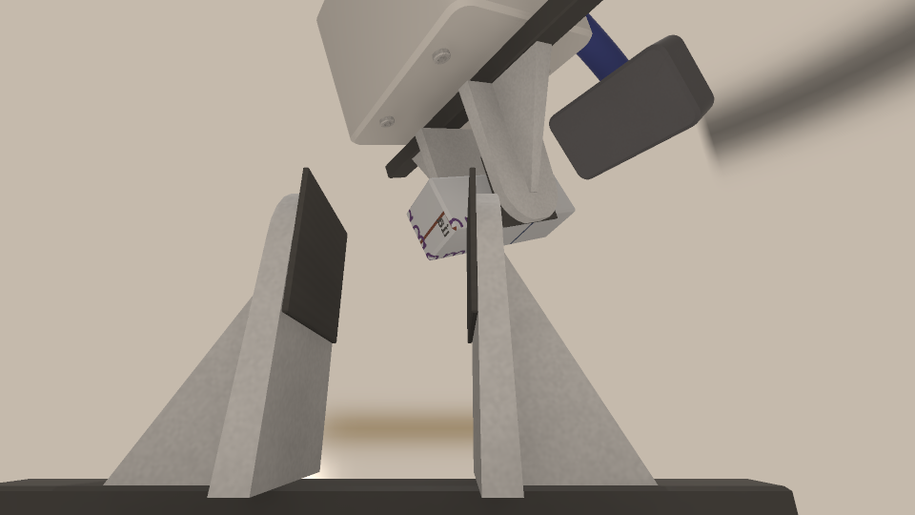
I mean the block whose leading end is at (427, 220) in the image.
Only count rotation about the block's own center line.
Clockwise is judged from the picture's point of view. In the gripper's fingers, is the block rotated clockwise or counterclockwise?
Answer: Counterclockwise
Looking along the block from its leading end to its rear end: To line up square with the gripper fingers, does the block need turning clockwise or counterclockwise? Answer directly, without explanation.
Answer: Clockwise
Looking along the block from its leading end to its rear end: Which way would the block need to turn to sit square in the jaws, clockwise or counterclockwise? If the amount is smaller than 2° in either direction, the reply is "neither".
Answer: Clockwise
